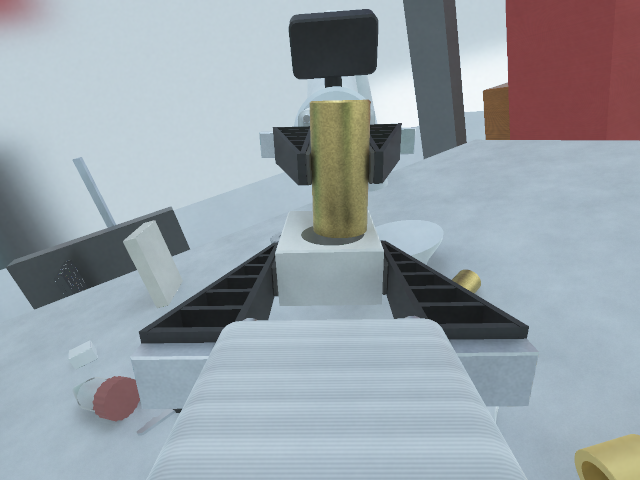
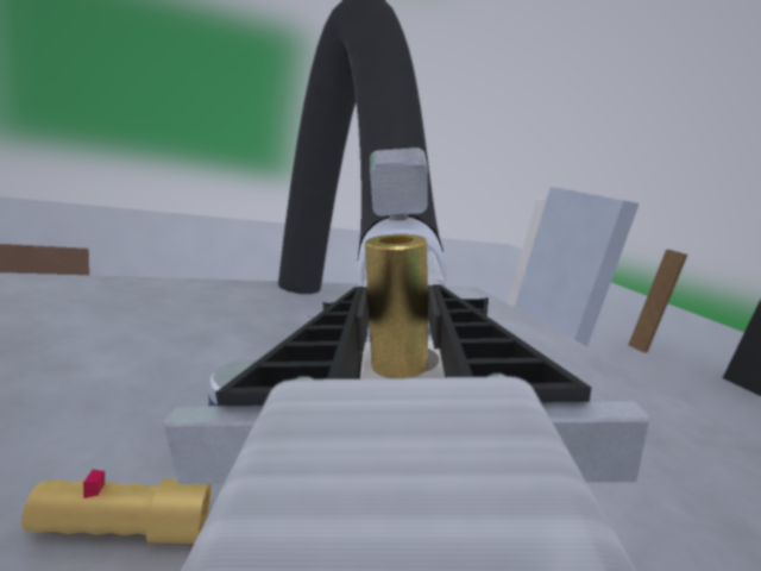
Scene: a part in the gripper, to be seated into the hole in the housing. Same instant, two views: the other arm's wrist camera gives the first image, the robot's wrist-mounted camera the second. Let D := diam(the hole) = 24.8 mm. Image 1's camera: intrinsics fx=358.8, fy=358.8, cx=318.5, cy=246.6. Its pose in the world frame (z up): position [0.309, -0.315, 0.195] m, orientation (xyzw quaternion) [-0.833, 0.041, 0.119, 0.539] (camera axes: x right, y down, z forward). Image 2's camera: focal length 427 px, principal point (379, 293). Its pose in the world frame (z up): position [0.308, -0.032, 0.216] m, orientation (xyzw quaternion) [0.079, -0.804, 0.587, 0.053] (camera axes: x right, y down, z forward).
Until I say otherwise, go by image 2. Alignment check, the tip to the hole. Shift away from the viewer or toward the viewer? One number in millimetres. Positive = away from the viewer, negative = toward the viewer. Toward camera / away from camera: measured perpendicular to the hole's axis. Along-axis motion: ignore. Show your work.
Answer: Image 2: tip at (399, 364), hole at (407, 358)
Image 1: tip at (340, 228), hole at (332, 233)
Let g be the gap along the axis, d the offset away from image 2's camera, and s the offset to the right in image 2
s ≈ -3.0 mm
In image 2 it looks -2.0 mm out along the axis: 0.88 g + 0.47 d = -2.0
In image 1 it looks 1.9 mm out along the axis: 0.94 g - 0.35 d = 1.9
Solving: g = 0.3 mm, d = -4.7 mm
Answer: 4.7

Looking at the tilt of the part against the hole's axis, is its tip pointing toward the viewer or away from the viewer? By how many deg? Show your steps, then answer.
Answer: If it were straight, the part would be seen about 61° from end-on
It's seen about 61° from end-on
Its rear end leans 61 - 61 = 0°
Answer: 0°

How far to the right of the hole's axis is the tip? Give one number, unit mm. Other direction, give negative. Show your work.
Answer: Tip at (399, 364), hole at (407, 358)
Gap along the axis ≈ 0.3 mm
Pushed straight in, it lands at (399, 364)
Its miss has a component of 7.8 px to the left
Scale that way ≈ 2.59 px/mm
Offset = 7.8 / 2.59 = 3.0 mm
Answer: -3.0
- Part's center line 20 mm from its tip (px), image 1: (340, 179)
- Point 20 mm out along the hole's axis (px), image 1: (331, 183)
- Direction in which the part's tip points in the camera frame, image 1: [0.02, 0.93, 0.38]
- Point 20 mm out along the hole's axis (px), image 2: (406, 311)
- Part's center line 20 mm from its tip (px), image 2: (398, 315)
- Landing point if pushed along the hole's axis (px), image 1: (340, 229)
